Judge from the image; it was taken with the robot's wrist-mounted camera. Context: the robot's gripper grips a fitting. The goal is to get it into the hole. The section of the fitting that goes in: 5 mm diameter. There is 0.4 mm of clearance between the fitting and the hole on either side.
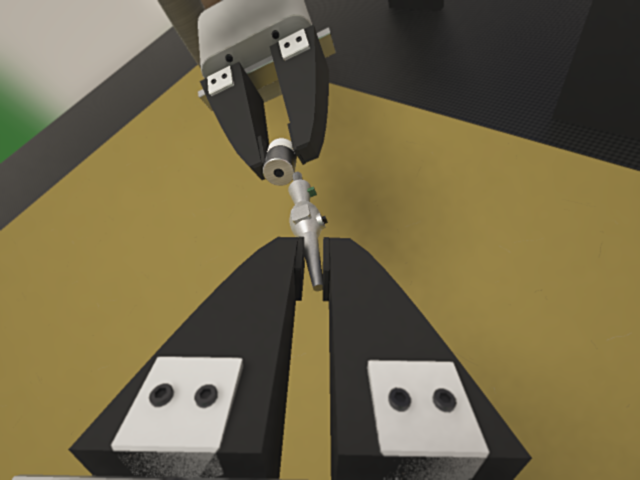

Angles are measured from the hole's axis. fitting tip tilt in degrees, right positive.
-9
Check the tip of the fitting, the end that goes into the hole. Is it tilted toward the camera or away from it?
Away from it
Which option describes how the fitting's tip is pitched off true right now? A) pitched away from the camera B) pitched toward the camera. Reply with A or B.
A
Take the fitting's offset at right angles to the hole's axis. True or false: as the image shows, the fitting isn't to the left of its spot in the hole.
True
